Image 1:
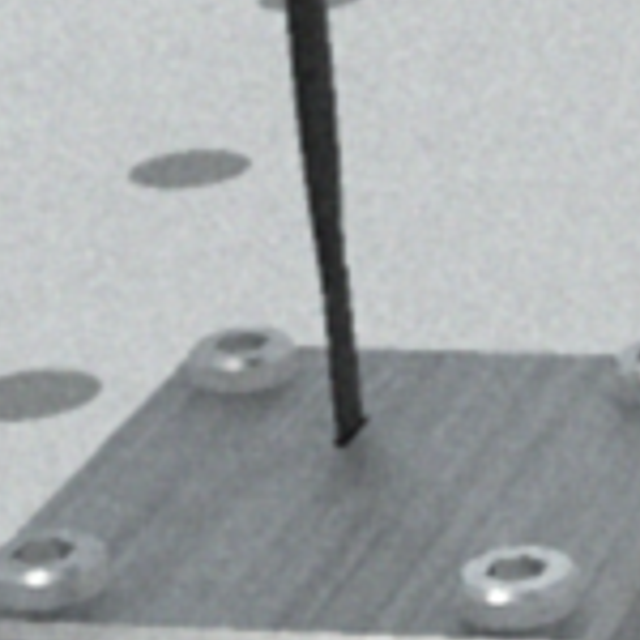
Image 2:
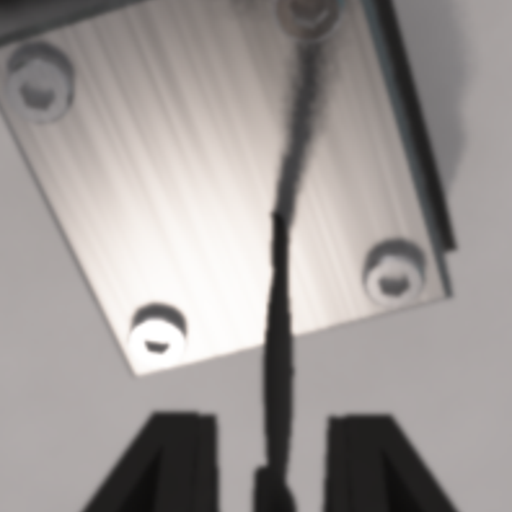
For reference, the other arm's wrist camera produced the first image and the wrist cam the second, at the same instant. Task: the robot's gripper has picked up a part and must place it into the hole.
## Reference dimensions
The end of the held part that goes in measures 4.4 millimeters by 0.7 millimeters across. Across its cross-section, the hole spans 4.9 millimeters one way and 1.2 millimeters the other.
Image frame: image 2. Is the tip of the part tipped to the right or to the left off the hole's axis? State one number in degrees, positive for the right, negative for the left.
0
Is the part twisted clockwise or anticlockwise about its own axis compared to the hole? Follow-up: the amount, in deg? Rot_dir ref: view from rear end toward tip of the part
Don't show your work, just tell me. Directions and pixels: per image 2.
3° anticlockwise
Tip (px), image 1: [347, 429]
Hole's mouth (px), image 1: [349, 432]
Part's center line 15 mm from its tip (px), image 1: [324, 190]
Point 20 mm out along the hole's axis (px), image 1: [318, 111]
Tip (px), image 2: [282, 230]
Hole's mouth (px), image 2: [281, 230]
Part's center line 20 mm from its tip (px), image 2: [279, 345]
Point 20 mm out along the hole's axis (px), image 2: [278, 344]
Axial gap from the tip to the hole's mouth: 0.0002 m
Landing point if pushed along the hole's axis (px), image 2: [282, 230]
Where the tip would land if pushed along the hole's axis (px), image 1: [348, 431]
